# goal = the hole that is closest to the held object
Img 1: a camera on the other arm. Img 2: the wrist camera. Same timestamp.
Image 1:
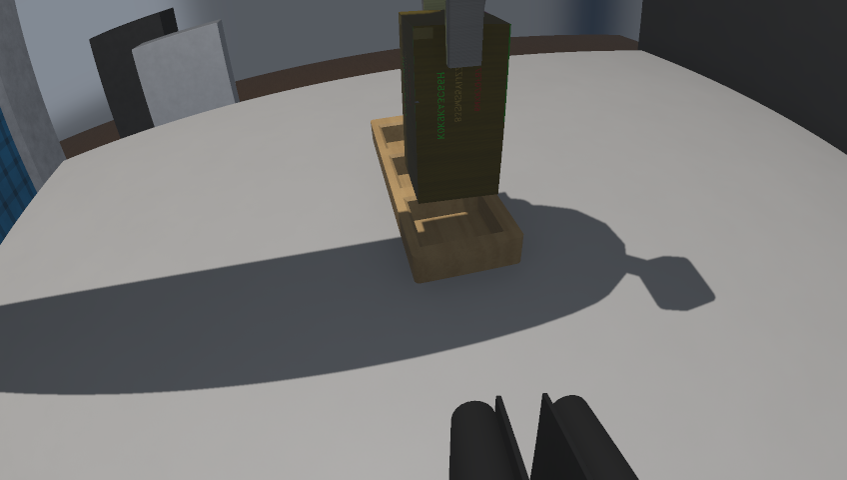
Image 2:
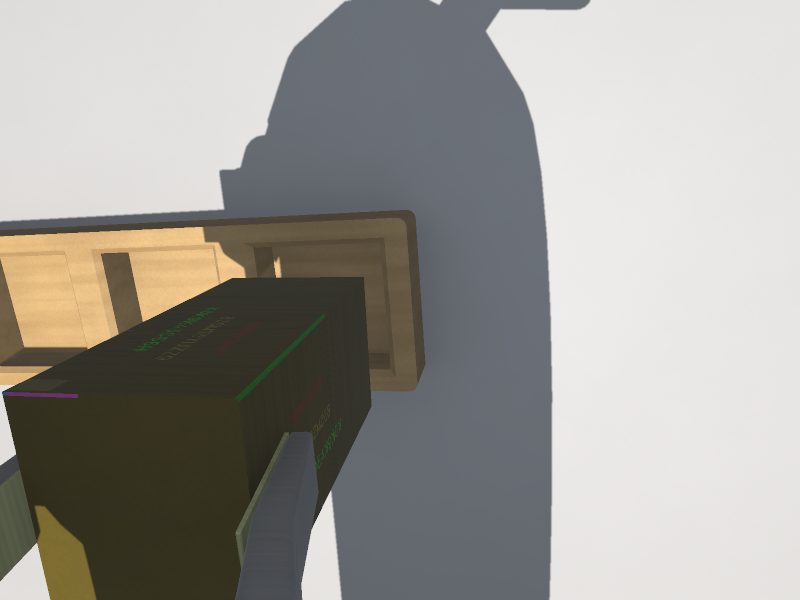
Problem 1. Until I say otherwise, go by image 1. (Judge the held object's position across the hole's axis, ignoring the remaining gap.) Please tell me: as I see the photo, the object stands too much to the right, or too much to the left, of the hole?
Too much to the left
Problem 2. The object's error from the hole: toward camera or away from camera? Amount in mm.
Toward camera, 2.8 mm.
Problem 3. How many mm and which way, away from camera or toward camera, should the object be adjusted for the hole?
2.8 mm away from the camera.
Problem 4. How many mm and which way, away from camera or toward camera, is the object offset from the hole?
2.8 mm toward the camera.
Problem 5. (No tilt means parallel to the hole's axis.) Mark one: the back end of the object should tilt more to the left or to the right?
left
